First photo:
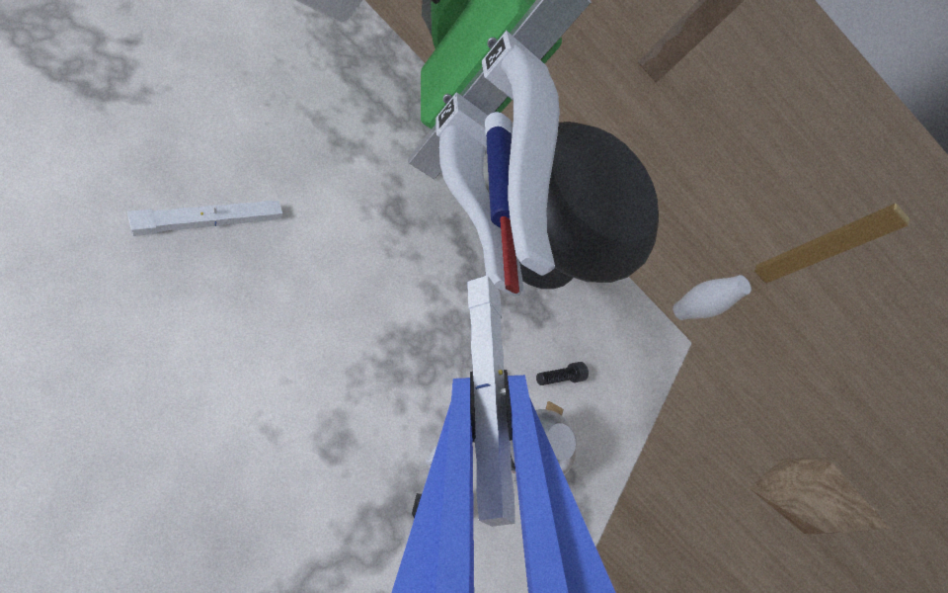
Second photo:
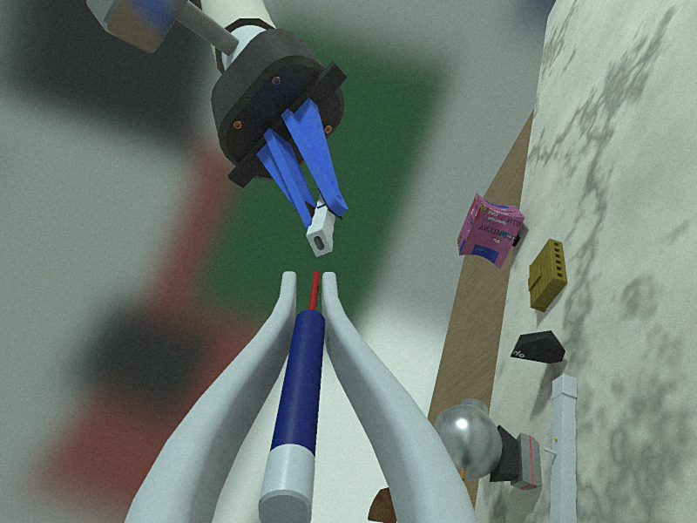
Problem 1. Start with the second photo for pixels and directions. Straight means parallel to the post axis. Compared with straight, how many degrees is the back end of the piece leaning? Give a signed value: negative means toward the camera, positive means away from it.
+2°

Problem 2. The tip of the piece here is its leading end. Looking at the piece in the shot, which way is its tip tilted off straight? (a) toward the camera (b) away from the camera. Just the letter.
a

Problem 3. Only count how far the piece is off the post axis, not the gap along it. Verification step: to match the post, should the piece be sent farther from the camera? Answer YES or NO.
YES

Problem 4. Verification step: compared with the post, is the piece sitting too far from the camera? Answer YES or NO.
NO
